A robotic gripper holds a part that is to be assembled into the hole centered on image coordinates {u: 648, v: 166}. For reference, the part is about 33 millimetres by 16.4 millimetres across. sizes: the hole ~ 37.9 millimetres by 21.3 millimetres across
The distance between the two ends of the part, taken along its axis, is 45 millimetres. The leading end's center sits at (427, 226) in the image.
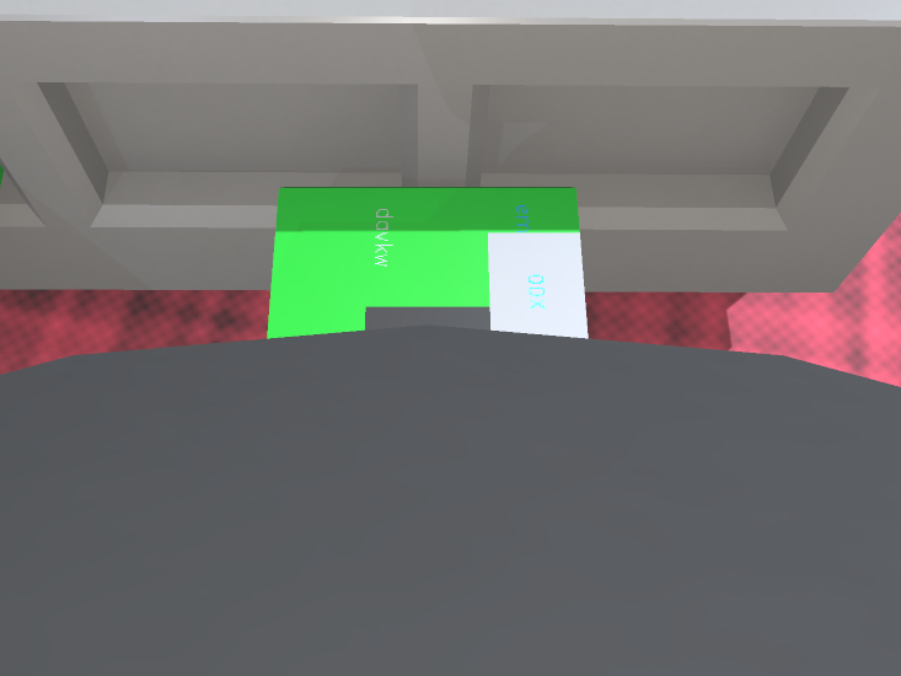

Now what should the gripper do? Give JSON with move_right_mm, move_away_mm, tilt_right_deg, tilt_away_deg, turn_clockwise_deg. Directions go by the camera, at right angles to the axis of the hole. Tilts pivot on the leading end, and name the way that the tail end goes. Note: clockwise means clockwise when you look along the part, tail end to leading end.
{"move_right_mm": 26.0, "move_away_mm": -2.3, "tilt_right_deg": 0, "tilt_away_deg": 0, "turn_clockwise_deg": 0}

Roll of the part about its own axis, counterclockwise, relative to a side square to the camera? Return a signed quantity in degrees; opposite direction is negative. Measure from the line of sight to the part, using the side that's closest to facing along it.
0.0

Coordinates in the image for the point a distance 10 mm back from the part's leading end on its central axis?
(427, 299)

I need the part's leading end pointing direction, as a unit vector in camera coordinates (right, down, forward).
[0.00, -0.92, 0.39]

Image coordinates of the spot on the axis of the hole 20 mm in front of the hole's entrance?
(666, 318)

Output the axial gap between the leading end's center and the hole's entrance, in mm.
4 mm

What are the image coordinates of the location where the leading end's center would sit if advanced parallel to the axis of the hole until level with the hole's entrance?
(427, 198)

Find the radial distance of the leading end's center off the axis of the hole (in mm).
26 mm
